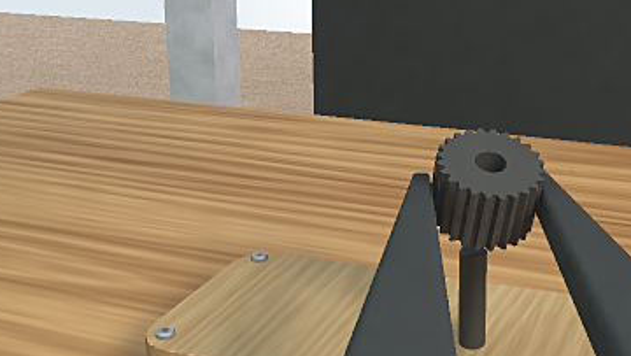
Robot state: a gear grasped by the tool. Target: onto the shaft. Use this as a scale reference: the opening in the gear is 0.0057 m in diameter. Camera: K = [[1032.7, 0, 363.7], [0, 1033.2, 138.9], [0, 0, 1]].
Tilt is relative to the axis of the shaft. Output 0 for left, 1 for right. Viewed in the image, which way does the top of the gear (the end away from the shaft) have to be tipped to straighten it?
0

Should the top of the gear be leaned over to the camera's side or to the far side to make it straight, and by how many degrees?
To the far side, 21 degrees.

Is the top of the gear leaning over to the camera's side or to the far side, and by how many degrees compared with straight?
To the camera's side, 21 degrees.

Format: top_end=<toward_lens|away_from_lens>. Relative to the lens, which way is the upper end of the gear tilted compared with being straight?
top_end=toward_lens

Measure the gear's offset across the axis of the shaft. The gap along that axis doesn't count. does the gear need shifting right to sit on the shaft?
no

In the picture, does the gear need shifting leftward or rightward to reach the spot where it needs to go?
It needs shifting leftward.

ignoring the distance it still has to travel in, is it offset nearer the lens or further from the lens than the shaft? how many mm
nearer the lens, 7.9 mm
